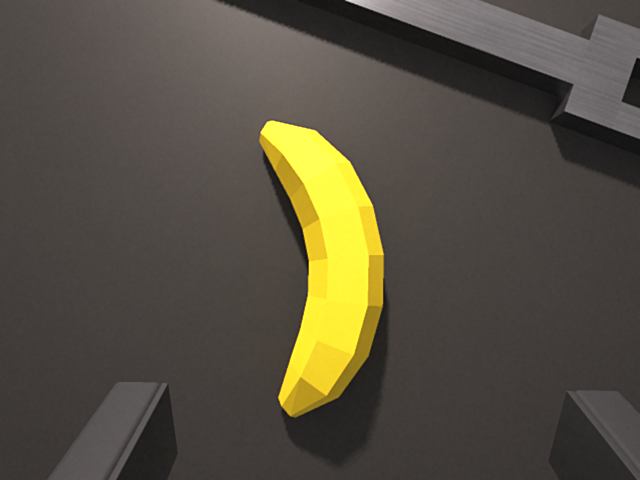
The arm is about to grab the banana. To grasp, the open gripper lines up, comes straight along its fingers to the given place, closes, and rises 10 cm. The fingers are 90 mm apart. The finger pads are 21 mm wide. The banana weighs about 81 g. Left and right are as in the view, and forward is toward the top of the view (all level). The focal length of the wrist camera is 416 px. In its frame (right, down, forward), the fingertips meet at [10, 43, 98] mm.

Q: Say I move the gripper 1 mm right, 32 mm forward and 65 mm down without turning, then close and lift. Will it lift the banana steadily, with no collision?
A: No

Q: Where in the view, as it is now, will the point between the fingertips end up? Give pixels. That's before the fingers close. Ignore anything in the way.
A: [350, 283]

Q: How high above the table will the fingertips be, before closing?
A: 39 mm

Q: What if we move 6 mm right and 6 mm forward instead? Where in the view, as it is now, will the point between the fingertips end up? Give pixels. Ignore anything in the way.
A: [390, 397]

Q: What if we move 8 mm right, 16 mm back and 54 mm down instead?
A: [373, 415]
